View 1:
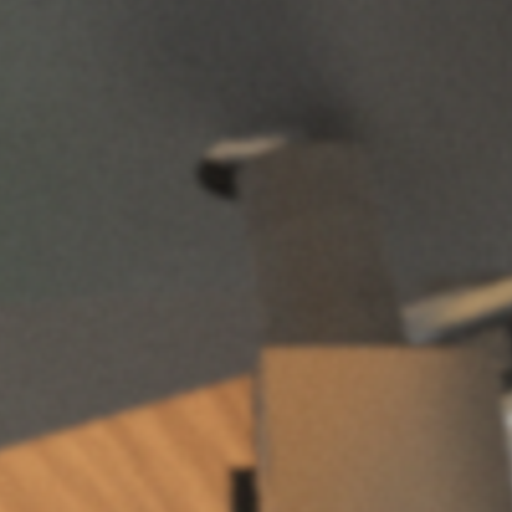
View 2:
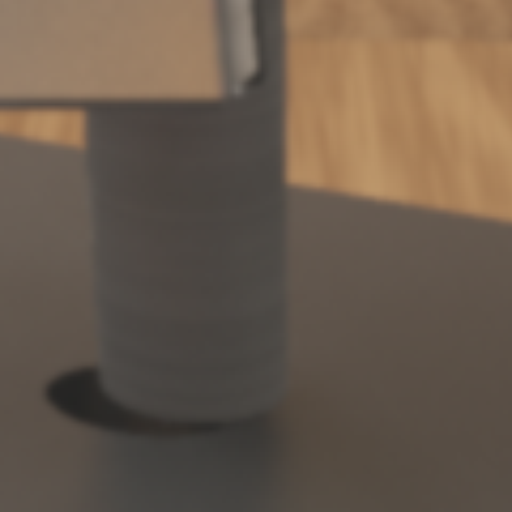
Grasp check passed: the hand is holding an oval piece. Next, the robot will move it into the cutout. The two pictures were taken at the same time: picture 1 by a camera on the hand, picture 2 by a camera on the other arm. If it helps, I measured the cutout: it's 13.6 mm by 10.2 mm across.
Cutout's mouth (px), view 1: (264, 167)
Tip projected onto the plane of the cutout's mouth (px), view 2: (193, 401)
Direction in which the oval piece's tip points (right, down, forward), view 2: [0.08, 0.73, 0.68]

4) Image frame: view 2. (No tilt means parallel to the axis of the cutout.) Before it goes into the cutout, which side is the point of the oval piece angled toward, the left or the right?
It's angled toward the right.
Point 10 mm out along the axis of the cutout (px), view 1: (284, 248)

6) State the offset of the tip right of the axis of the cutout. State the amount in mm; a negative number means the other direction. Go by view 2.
3.4
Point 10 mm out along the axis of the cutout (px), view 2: (143, 256)
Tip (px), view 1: (300, 162)
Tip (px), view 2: (193, 391)

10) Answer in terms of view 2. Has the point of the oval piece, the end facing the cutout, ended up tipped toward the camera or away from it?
Away from it

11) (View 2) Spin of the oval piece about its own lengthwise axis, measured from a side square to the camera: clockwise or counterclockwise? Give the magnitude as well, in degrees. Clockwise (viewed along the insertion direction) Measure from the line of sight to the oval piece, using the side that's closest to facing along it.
Clockwise, 21°

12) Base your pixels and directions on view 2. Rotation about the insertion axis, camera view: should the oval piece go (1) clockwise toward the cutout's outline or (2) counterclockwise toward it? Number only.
1

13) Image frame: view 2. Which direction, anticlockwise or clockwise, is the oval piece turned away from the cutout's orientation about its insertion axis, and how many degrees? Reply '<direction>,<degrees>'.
anticlockwise,5
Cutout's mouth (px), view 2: (141, 399)
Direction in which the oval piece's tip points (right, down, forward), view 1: [-0.12, -0.93, 0.34]
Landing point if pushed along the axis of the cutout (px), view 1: (298, 156)
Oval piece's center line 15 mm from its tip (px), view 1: (328, 300)
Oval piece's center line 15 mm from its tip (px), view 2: (186, 184)
